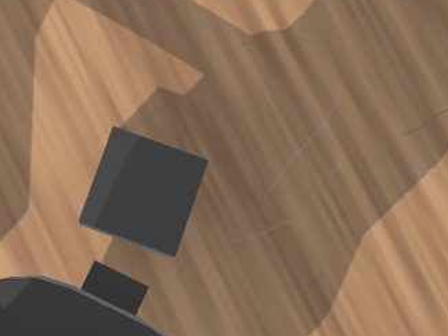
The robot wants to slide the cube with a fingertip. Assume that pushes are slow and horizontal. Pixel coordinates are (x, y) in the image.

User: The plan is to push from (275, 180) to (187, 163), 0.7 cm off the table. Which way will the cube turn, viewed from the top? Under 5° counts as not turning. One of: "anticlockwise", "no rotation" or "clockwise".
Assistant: anticlockwise
